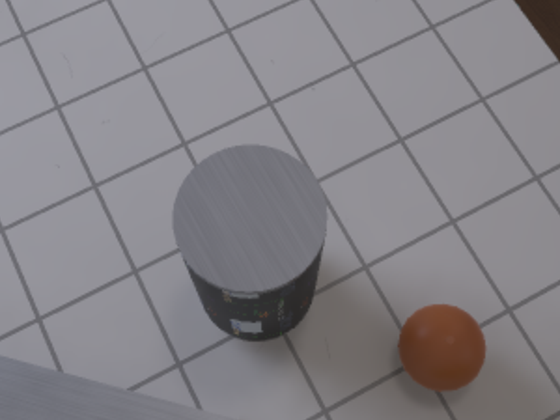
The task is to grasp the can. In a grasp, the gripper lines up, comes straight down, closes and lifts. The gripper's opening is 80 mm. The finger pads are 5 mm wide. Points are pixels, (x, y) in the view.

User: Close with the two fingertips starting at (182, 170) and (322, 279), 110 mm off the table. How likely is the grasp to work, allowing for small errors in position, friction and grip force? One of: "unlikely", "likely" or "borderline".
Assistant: likely
